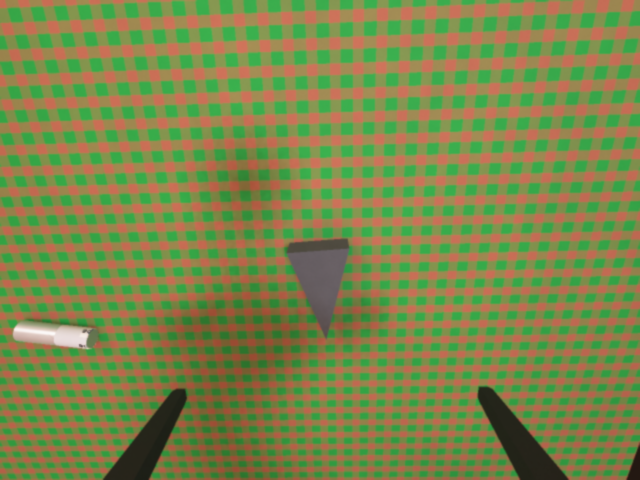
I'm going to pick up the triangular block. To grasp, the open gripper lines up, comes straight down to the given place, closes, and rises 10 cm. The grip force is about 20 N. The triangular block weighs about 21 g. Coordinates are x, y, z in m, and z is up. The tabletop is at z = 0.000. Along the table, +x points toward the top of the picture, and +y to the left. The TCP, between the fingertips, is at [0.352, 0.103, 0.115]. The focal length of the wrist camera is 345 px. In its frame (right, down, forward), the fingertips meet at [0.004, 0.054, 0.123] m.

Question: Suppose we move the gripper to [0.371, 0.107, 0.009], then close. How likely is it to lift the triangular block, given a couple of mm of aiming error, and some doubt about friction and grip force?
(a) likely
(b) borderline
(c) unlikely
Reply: b
